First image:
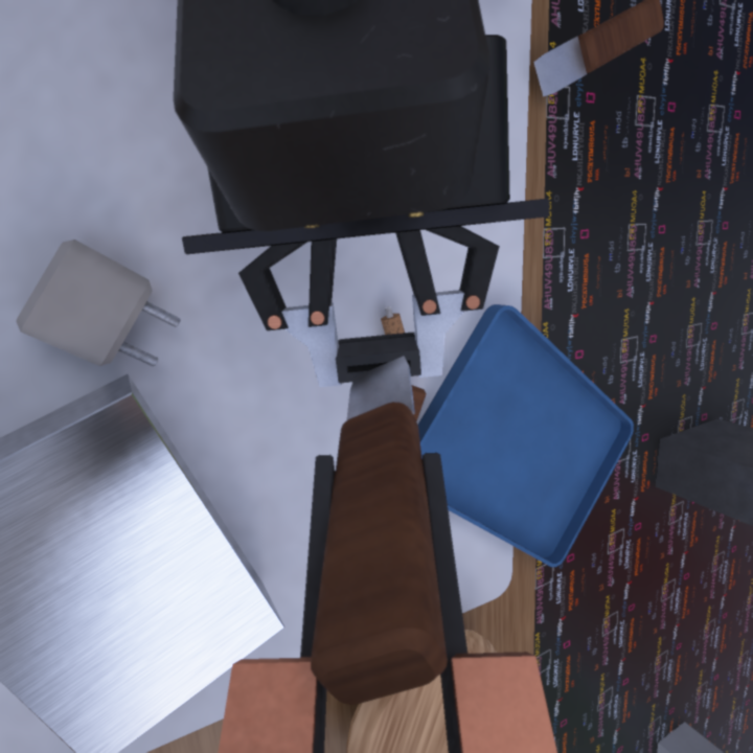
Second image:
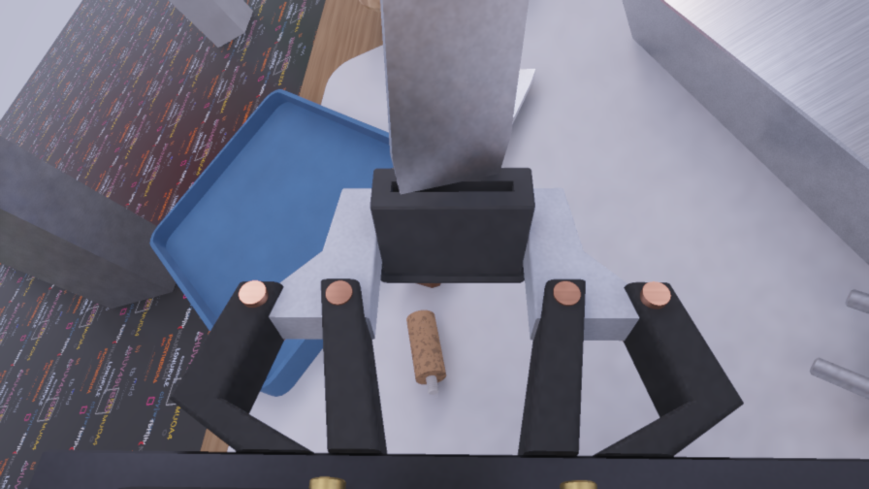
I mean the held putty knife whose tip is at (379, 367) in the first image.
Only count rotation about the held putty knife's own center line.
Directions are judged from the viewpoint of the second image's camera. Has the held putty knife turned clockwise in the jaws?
no
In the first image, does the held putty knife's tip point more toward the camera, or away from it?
away
